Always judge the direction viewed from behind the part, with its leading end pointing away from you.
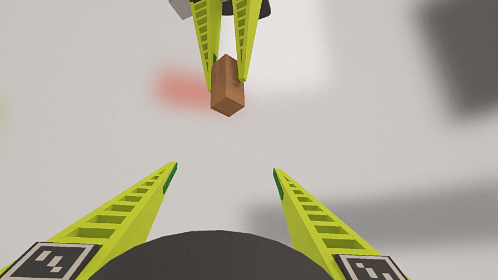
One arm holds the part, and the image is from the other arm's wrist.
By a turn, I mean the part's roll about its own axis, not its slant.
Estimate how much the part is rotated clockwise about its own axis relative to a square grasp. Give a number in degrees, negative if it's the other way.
22

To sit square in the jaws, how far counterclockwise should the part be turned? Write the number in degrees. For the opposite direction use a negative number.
22
